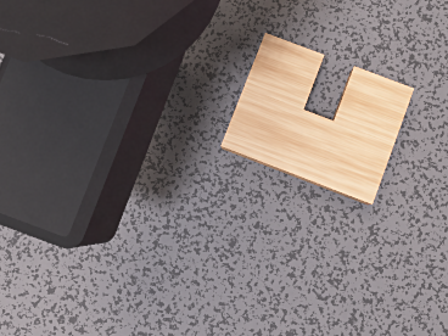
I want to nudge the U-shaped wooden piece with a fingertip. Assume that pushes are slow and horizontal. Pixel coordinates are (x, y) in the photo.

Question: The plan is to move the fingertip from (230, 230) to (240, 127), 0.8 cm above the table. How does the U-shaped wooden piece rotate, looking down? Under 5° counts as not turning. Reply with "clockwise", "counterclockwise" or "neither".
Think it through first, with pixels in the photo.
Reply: In the photo, it goes mostly up.
The center of mass is at (315, 122).
The push's line passes left of the center of mass.
Pushing up, left of the center of mass, turns it clockwise.
Answer: clockwise
